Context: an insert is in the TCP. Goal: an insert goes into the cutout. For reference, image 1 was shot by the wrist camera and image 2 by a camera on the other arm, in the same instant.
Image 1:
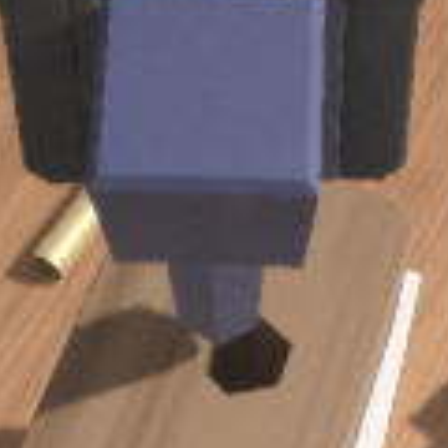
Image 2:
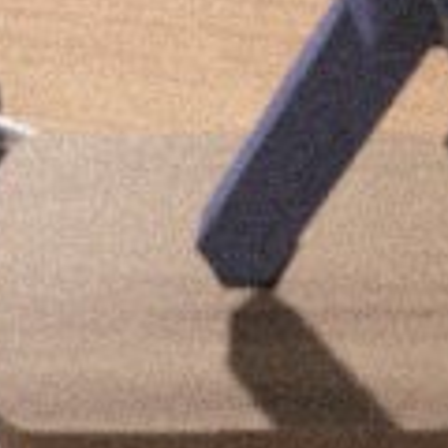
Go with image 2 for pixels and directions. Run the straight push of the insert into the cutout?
No. Tilt the insert's top 18° left and 10° closer to the camera, pivoting on its leading end. Twist it 16° clockwise, as seen from its top. Shift the insert 1.8 mm right and 4.6 mm farther from the camera. Then push it straight in.
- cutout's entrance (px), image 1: (243, 353)
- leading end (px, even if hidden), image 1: (219, 303)
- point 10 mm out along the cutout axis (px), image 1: (243, 317)
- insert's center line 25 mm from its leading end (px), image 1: (216, 256)
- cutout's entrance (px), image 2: (248, 244)
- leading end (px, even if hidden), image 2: (234, 246)
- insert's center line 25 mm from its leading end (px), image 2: (305, 138)
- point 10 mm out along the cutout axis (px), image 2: (250, 211)
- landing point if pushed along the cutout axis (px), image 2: (232, 273)
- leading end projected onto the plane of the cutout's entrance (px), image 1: (220, 333)
